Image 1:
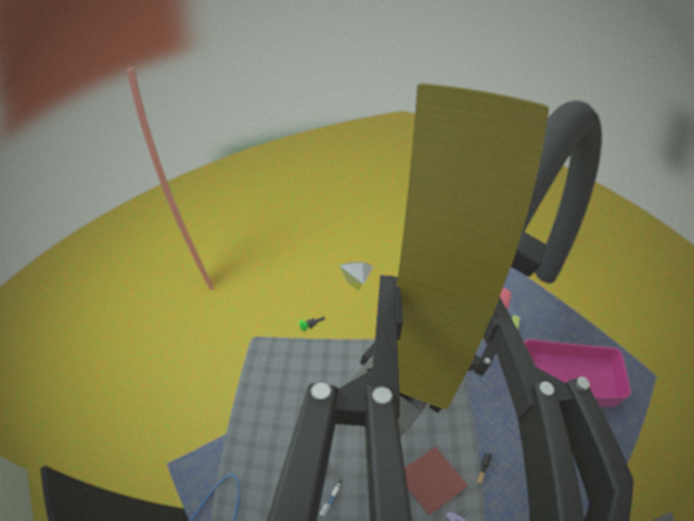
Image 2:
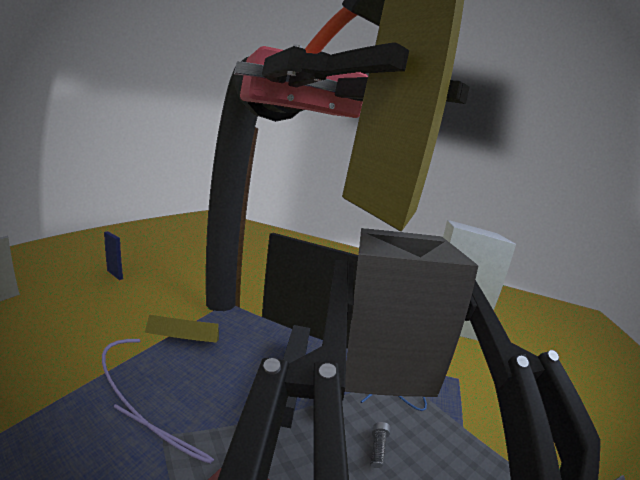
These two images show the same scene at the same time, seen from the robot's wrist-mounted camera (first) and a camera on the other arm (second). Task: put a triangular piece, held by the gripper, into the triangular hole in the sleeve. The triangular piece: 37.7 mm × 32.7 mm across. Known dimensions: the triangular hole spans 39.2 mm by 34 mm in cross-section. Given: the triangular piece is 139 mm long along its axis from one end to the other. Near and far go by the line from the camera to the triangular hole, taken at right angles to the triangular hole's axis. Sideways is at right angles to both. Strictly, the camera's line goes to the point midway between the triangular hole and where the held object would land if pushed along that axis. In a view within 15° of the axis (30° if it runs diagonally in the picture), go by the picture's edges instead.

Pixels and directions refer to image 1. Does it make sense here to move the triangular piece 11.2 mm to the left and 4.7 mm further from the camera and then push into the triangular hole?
Not yet. Swing the triangular piece's rear end 6.6° to the right and 11.5° nearer to the camera, pivoting on its tip. Turn it 12.5° clockwise, as seen from its rear end. Then make that move, and slide it straight in.
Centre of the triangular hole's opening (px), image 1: [402, 375]
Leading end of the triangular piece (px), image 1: [420, 383]
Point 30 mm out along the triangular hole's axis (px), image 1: [412, 353]
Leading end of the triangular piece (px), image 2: [386, 213]
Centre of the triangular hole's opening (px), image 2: [410, 242]
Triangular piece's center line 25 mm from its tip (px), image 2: [401, 157]
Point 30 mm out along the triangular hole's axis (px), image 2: [418, 173]
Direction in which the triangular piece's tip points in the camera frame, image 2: [-0.19, 0.89, 0.42]
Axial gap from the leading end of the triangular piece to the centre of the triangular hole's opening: 11.6 mm
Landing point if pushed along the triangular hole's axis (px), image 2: [383, 238]
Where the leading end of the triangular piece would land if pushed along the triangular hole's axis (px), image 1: [416, 390]
